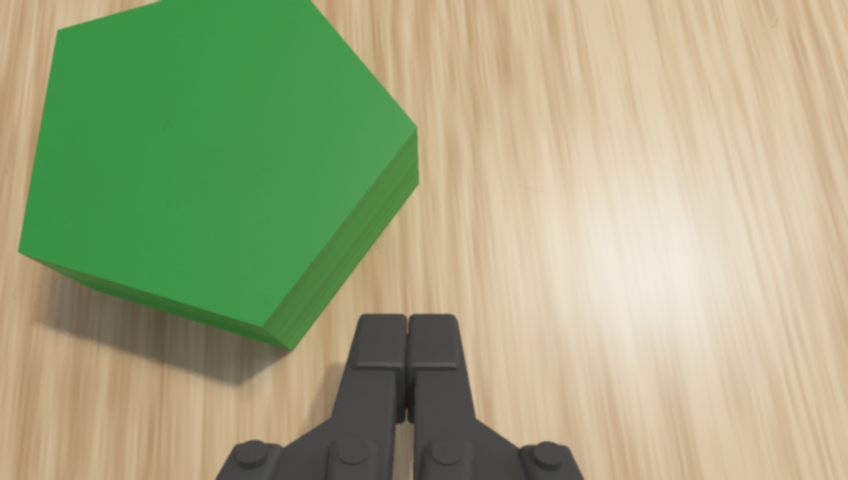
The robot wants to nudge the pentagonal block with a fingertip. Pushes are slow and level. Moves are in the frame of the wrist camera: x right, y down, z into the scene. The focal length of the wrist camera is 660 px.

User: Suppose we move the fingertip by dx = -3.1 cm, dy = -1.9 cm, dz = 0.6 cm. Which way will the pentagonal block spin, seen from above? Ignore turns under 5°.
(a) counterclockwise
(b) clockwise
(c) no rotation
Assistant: b

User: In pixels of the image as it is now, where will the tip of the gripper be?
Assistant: (265, 247)

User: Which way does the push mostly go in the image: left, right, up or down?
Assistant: left
